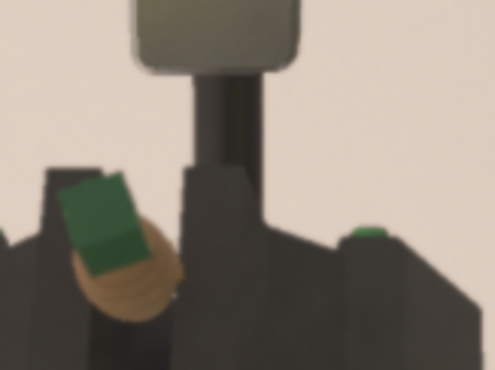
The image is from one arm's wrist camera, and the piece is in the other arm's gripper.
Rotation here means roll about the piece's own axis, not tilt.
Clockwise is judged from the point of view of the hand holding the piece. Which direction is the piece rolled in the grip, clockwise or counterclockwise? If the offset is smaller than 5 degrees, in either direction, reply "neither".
Clockwise
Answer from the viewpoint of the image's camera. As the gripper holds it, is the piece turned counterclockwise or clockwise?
Counterclockwise
